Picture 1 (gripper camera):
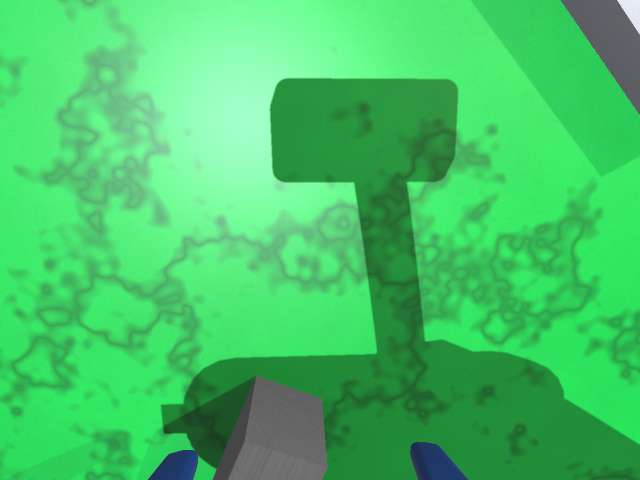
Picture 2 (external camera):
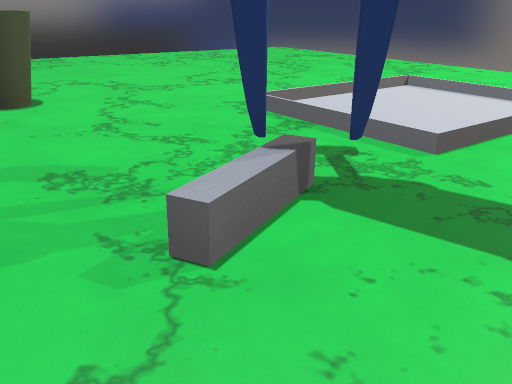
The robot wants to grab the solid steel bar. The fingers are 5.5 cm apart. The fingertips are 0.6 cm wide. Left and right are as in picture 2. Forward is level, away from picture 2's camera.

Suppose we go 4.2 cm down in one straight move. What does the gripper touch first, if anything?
The table
